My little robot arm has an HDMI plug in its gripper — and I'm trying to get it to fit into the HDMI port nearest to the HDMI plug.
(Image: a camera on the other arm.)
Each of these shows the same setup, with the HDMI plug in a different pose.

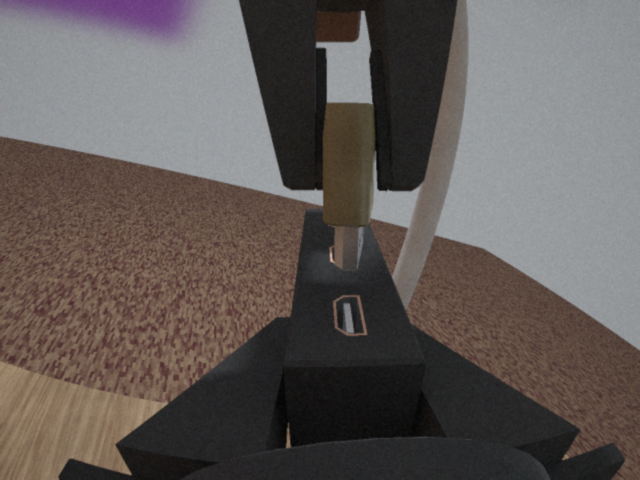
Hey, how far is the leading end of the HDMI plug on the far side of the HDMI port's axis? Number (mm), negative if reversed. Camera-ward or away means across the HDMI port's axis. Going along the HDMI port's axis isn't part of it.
3
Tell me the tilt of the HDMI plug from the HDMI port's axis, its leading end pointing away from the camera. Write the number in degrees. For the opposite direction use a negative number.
0
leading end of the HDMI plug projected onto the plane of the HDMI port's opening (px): (347, 305)

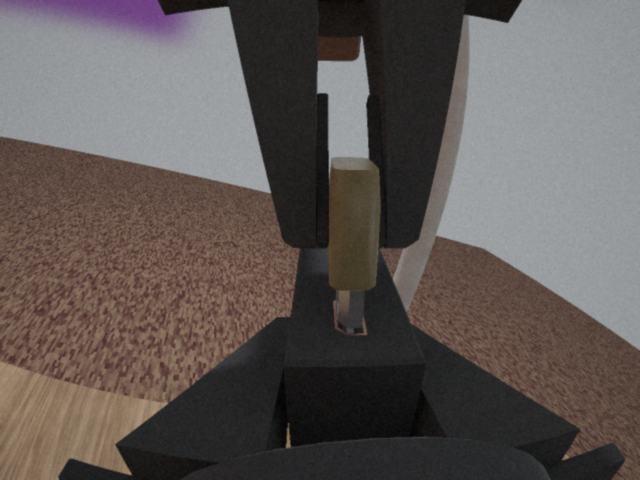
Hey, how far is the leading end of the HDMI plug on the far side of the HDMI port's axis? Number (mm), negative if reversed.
0
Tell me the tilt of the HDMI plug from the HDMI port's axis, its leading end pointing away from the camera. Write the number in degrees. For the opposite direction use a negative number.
0
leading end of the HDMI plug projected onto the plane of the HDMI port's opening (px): (347, 313)
